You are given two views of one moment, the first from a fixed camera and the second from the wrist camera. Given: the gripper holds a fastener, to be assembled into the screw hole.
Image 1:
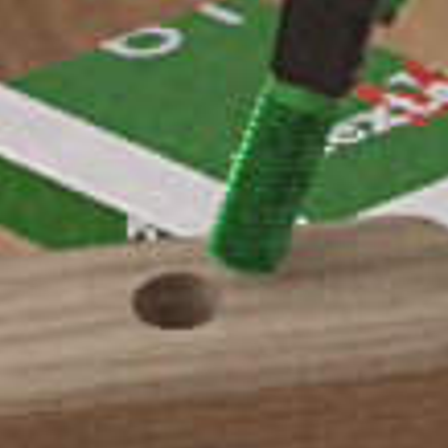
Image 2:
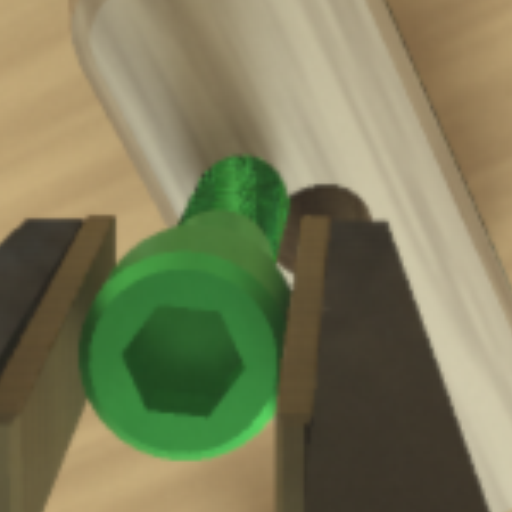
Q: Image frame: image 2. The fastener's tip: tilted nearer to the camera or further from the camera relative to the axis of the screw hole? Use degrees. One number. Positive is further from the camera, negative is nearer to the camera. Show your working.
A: Tip at (242, 199)
30 mm back along its center line: (203, 305)
If it were straight, that would be at (302, 427)
The difference has a component of 128.3 px nearer to the camera
At about 12.7 px/mm, that's 128.3 / 12.7 = 10.1 mm
Its back end leans asin(10.1 / 30) = 20° that way, so its tip points further from the camera
Answer: +20

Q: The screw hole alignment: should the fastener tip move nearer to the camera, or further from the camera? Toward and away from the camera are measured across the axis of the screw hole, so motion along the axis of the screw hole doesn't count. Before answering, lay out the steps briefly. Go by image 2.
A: Image 2: tip at (242, 199), screw hole at (319, 231)
Image 1: tip at (241, 254), screw hole at (177, 300)
Let g be the gap along the axis, d the offset away from image 2's camera, and s the offset to the right in image 2
s ≈ -5.5 mm
In image 2 it looks -4.6 mm out along the axis: 0.54 g + 0.84 d + 0.03 s = -4.6
In image 1 it looks 4.3 mm out along the axis: 0.77 g + 0.04 d - 0.64 s = 4.3
Solving: g = 1.3 mm, d = -6.1 mm
Answer: Further

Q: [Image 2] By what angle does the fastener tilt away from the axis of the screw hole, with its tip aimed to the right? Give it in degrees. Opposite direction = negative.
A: +7
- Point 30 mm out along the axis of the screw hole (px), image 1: (164, 63)
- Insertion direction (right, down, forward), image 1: [0.14, 0.74, 0.65]
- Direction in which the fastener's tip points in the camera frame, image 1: [-0.22, 0.78, 0.59]
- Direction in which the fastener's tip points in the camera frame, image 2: [0.00, -0.06, 1.00]
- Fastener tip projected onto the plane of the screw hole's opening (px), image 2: (240, 191)
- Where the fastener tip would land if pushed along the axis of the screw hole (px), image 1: (241, 265)
